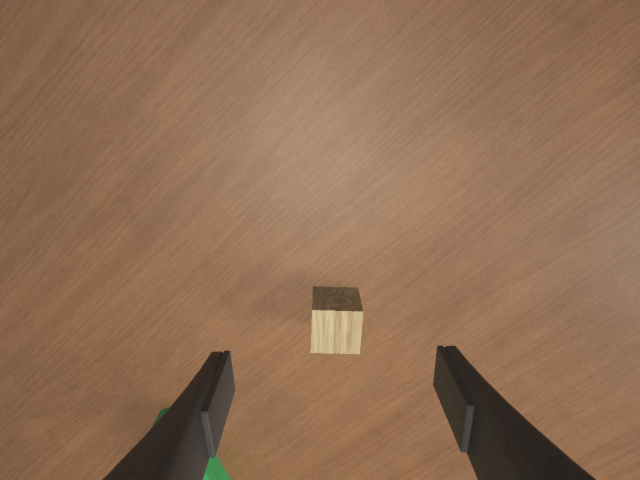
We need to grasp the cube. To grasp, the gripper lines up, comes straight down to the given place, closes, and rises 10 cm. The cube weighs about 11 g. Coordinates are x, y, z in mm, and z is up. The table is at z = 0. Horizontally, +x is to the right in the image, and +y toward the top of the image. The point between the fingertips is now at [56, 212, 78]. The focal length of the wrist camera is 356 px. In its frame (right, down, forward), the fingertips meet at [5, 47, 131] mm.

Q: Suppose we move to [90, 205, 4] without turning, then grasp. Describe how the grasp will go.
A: A finger hits the cube on the way in.

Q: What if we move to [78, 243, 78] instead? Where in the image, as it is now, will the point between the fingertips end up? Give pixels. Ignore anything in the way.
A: [401, 291]

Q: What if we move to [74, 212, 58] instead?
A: [375, 334]
